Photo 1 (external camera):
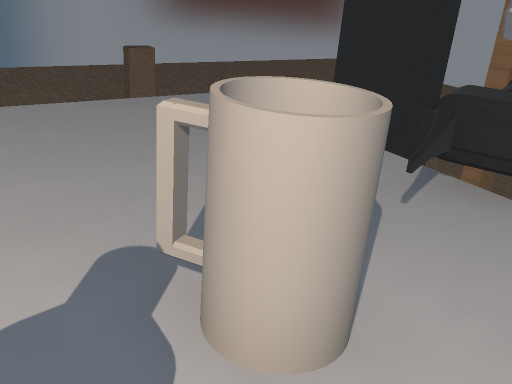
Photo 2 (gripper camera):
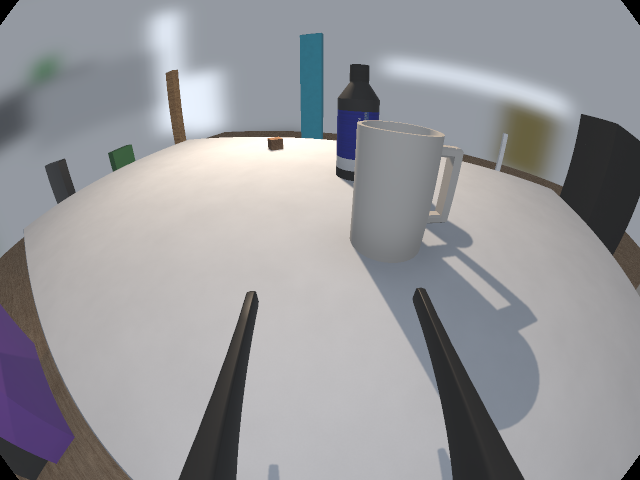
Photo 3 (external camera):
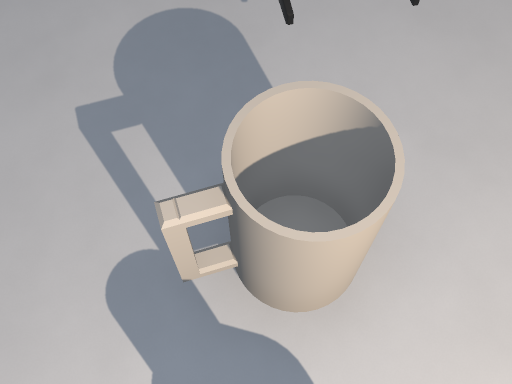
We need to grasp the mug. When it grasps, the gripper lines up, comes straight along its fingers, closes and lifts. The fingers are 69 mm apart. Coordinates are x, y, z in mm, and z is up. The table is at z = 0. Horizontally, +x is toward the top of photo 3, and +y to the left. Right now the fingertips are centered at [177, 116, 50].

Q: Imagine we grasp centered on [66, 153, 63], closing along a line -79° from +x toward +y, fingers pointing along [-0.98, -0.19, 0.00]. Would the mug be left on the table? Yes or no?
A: No

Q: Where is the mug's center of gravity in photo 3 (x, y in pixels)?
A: [288, 219]
